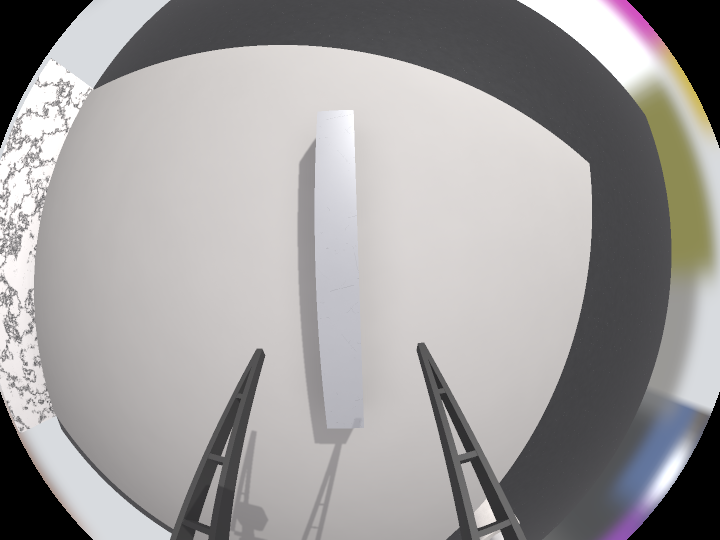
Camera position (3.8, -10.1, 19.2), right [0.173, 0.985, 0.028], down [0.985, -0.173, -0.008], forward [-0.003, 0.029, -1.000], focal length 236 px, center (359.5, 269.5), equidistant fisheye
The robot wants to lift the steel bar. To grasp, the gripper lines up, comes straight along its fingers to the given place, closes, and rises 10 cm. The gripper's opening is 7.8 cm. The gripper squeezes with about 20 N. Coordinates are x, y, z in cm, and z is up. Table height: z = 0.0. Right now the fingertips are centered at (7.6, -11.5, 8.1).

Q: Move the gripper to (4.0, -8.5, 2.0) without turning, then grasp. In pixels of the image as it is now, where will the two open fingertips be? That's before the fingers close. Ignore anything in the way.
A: (322, 272) and (426, 267)

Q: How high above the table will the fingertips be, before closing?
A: 2.0 cm

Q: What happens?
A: A finger hits the steel bar on the way in.

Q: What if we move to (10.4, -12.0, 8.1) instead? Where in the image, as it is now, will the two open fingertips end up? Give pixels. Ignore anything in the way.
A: (271, 400) and (414, 396)

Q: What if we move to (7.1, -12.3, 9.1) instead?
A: (241, 349) and (405, 346)

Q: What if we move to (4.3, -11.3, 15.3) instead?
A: (144, 310) and (501, 298)

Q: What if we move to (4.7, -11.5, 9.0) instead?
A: (244, 301) and (413, 293)

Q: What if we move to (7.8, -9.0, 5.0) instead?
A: (320, 335) and (443, 326)

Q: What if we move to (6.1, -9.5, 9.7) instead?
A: (286, 327) and (464, 315)

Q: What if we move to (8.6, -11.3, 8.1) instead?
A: (272, 370) and (423, 364)
